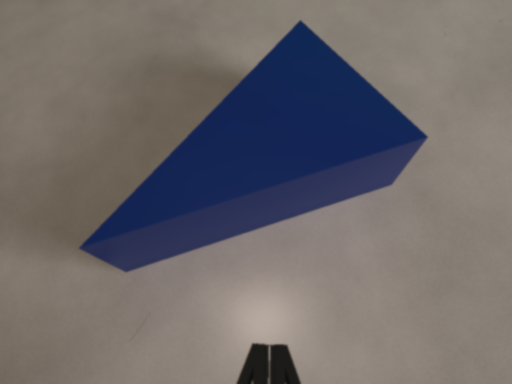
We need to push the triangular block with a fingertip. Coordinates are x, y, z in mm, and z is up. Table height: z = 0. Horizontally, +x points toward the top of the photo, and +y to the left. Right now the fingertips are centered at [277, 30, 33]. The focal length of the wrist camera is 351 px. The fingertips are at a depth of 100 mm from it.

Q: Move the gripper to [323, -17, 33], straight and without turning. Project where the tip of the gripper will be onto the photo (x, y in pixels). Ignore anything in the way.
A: [409, 199]

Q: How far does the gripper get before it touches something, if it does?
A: All the way
